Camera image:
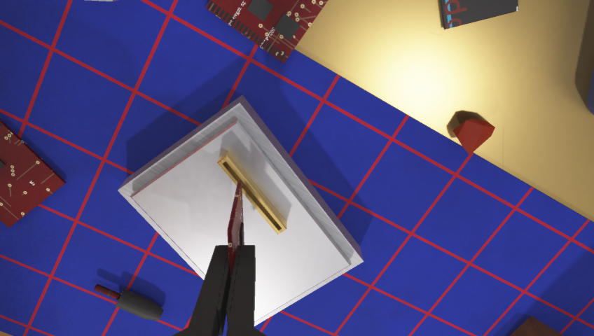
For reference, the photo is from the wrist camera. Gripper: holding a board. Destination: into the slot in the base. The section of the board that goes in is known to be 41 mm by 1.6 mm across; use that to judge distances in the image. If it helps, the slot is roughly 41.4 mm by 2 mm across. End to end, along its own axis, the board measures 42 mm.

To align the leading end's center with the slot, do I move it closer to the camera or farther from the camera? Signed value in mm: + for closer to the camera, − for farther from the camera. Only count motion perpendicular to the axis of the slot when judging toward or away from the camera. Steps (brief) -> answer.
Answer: Leading end at (241, 222), slot at (253, 197)
Gap along the axis ≈ 7.0 mm
Pushed straight in, it lands at (243, 214)
Its miss has a component of 19.1 px farther from the camera
Scale that way ≈ 1.97 px/mm
Offset = 19.1 / 1.97 = 9.7 mm
=> 9.7

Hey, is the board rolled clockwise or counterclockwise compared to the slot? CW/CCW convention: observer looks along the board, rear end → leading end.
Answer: clockwise

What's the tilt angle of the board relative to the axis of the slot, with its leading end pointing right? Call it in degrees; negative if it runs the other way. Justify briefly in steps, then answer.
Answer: Leading end at (241, 222)
10 mm back along its center line: (239, 234)
If it were straight, that would be at (239, 234)
The difference has a component of 0.1 px right
At about 2.38 px/mm, that's 0.1 / 2.38 = 0.0 mm
Its rear end leans asin(0.0 / 10) = 0° that way
=> 0

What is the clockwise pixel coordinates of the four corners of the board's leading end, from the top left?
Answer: (238, 180), (241, 180), (245, 261), (241, 261)

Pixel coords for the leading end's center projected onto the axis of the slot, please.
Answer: (252, 204)
